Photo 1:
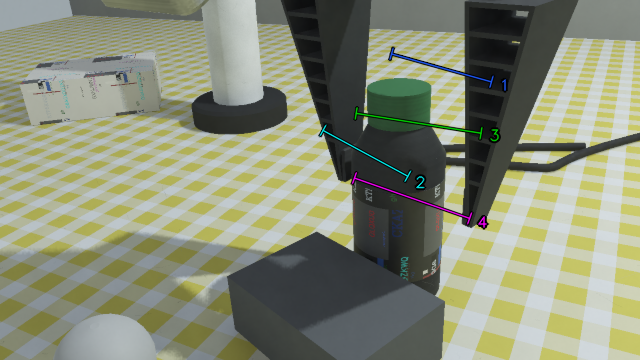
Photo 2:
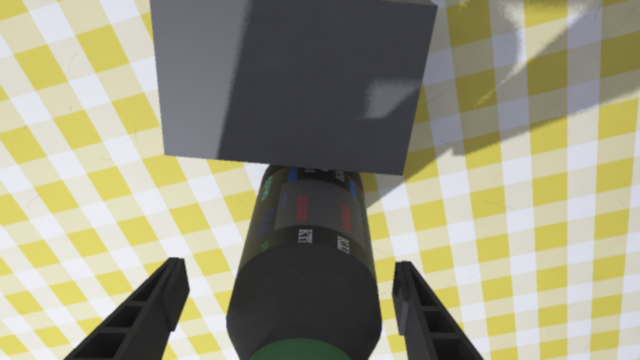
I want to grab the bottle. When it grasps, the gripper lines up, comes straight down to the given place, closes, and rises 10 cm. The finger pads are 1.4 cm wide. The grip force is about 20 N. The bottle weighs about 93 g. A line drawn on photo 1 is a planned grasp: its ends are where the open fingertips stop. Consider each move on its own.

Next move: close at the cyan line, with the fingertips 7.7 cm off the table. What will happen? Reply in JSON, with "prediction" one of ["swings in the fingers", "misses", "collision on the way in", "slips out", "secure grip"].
{"prediction": "slips out"}

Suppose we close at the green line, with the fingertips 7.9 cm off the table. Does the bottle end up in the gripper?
No.

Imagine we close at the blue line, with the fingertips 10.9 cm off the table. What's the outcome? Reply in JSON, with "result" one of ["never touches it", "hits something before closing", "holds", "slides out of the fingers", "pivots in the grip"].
{"result": "never touches it"}
